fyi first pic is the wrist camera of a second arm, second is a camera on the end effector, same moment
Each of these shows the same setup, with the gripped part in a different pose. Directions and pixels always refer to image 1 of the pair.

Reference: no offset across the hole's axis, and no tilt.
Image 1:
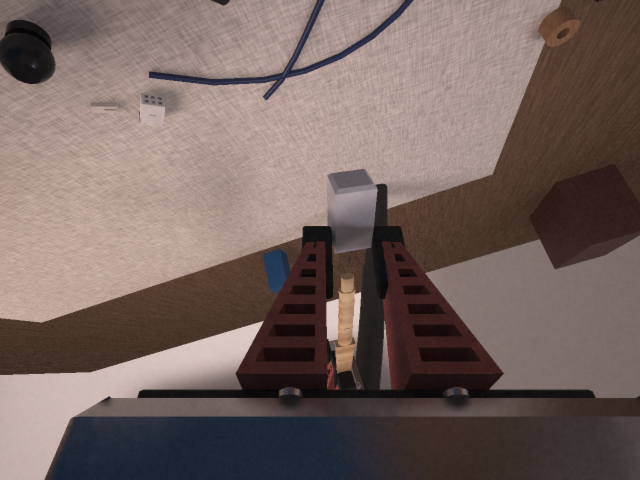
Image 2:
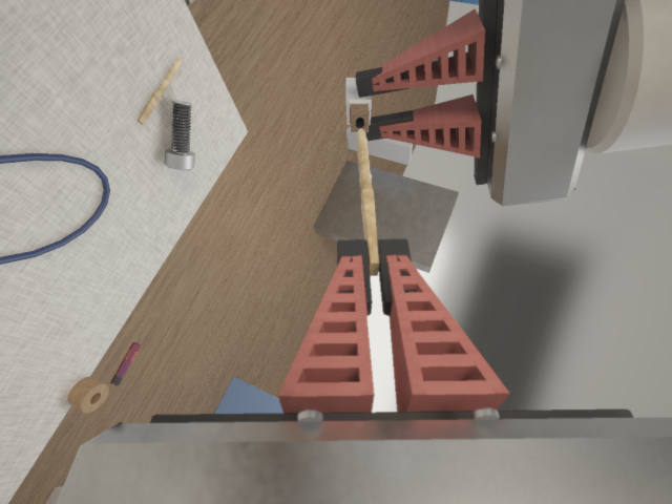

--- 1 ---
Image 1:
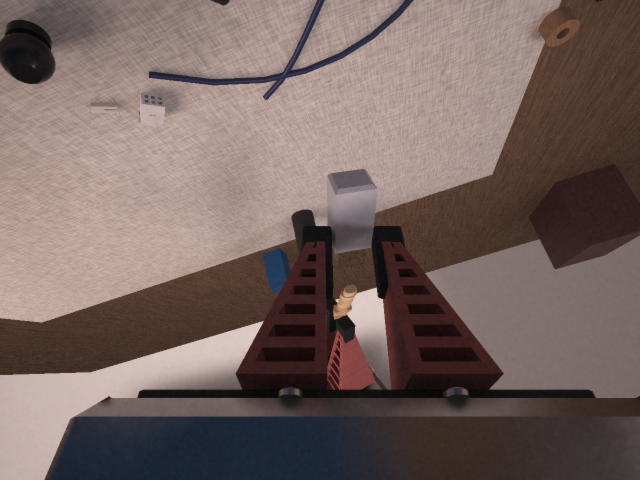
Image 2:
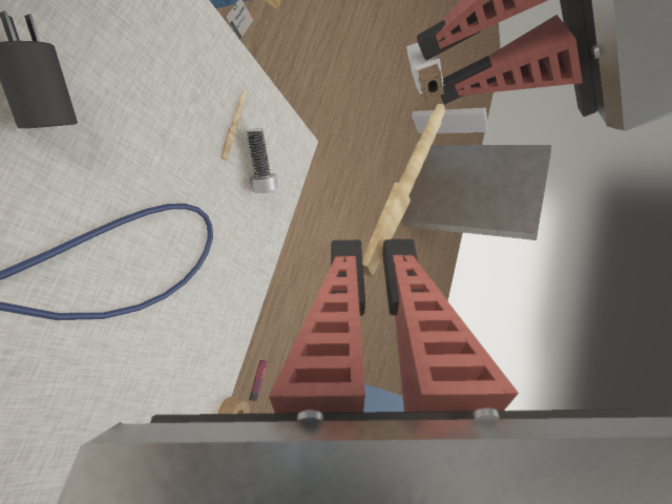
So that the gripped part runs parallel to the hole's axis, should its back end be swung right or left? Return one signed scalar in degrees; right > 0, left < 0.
4
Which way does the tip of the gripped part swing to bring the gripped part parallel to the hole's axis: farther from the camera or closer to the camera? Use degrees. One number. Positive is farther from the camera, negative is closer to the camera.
28
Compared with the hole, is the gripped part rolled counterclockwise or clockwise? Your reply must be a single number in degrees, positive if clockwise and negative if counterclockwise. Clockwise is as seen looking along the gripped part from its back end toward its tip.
-1
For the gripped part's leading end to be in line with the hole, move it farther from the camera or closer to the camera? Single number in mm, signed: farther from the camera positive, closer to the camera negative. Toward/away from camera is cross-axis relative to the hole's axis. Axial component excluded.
-0.4
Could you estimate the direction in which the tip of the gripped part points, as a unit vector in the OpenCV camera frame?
[0.01, -0.34, -0.94]
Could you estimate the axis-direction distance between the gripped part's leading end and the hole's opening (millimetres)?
17.5 mm

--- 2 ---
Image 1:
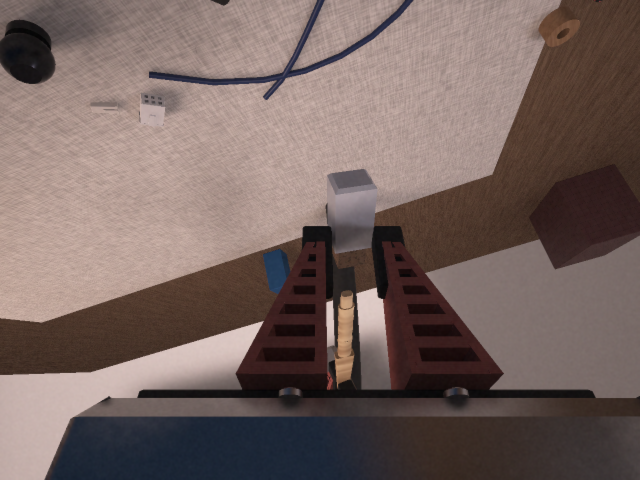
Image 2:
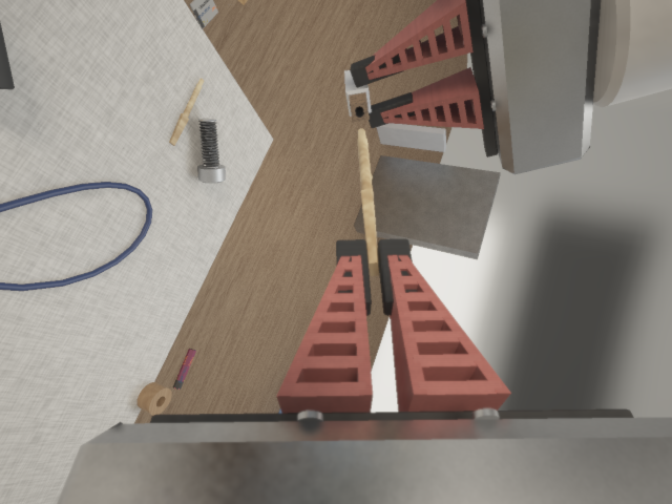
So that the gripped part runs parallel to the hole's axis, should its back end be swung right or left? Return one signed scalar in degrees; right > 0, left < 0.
0
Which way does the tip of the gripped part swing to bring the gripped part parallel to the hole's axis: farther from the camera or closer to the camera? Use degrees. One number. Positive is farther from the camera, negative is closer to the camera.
0
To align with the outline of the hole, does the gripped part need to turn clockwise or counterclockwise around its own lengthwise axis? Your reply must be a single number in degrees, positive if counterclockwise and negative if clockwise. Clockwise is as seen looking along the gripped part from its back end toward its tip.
0
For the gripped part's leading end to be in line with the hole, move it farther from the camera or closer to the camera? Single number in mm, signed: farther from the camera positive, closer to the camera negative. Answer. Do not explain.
0.0
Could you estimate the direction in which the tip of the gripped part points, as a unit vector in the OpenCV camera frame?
[-0.02, -0.74, -0.67]
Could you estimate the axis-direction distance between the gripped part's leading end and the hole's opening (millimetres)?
20.0 mm

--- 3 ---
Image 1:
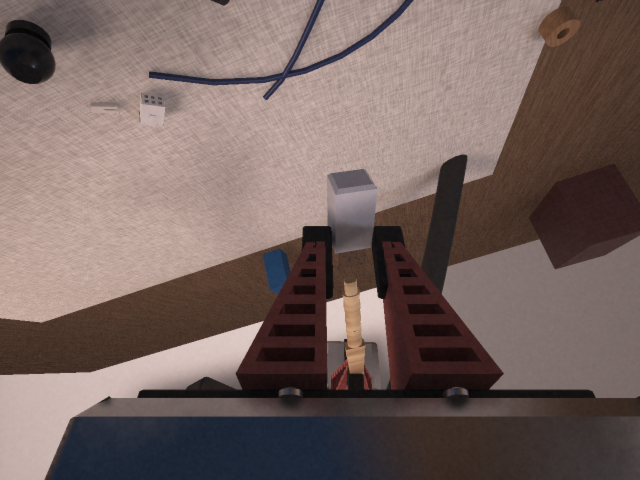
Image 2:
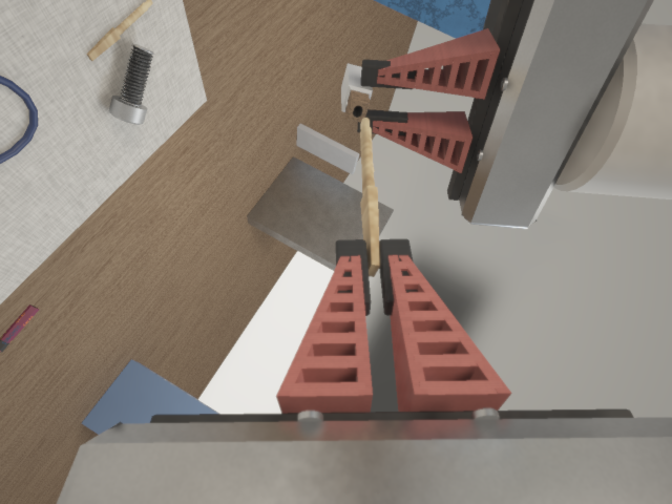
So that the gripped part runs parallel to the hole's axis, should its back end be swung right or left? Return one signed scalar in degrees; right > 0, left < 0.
-4
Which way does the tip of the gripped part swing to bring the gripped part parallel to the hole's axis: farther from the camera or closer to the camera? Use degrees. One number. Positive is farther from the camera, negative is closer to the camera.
2
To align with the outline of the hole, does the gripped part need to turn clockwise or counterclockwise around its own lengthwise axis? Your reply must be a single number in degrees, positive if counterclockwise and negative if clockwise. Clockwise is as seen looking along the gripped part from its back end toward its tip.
-1
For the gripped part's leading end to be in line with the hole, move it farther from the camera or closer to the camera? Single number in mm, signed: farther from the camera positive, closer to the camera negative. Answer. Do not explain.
2.8
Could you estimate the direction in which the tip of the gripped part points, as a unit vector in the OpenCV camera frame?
[-0.10, -0.73, -0.68]
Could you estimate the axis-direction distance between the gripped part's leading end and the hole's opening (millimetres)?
8.2 mm

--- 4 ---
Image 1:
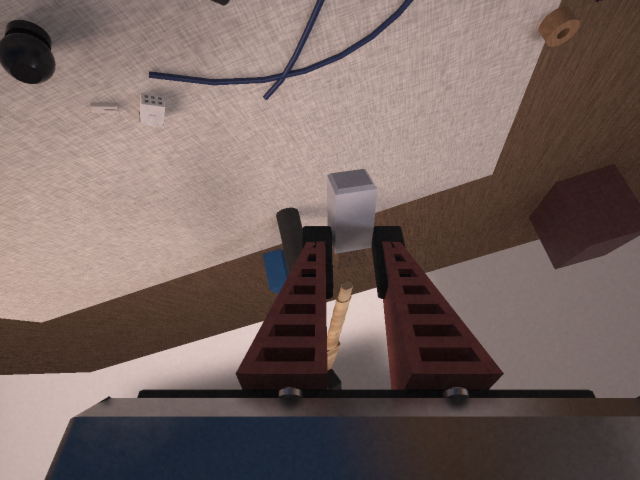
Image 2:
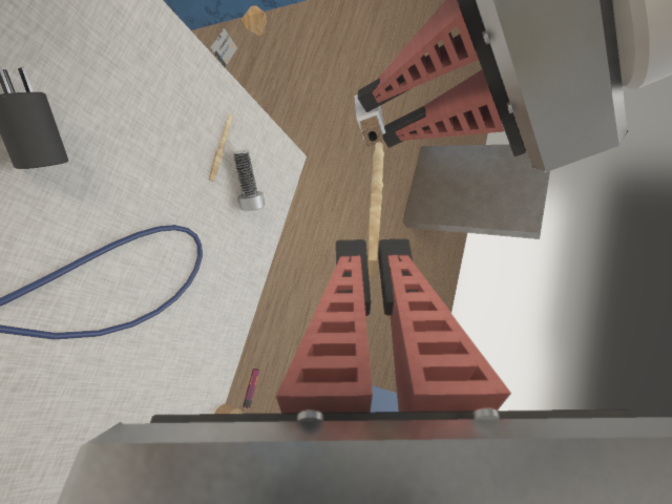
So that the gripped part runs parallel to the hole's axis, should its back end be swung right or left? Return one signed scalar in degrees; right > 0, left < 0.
8
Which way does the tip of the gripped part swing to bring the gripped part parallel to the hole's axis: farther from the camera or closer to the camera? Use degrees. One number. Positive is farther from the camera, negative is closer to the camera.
2
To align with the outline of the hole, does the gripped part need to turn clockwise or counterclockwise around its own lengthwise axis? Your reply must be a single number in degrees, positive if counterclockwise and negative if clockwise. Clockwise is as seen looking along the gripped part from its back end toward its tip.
20
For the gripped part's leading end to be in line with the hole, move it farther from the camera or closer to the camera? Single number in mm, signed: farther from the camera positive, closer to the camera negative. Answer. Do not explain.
2.7
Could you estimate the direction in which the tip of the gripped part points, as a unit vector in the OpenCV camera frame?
[0.12, -0.70, -0.70]
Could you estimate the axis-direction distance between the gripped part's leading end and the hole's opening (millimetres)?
12.0 mm

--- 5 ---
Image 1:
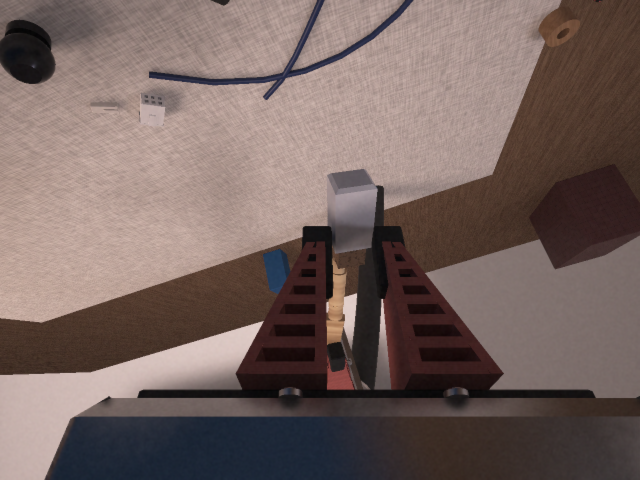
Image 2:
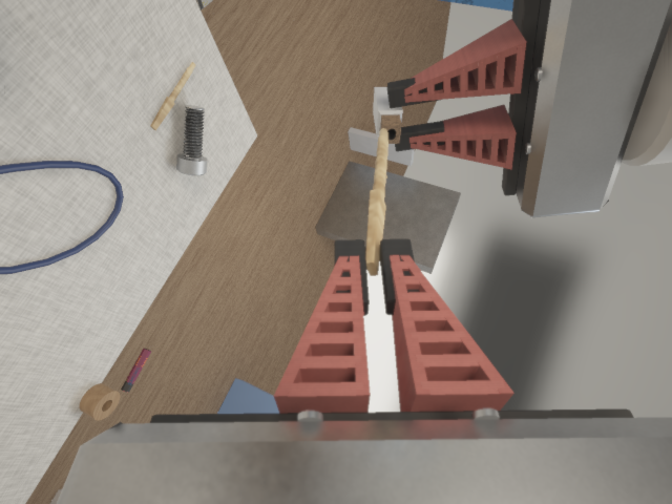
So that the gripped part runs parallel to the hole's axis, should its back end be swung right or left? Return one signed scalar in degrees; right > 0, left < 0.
2
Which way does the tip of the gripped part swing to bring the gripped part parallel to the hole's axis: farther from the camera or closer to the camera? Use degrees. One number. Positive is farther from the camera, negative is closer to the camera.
8
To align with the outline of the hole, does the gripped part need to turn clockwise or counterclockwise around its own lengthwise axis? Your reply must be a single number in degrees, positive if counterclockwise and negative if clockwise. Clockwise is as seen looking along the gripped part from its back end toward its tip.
-18
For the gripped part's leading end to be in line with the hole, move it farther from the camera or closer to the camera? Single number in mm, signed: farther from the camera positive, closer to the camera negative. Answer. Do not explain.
-3.0
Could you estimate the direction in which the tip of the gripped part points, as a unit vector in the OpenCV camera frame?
[0.00, -0.65, -0.76]
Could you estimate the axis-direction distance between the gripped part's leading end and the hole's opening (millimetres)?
2.9 mm
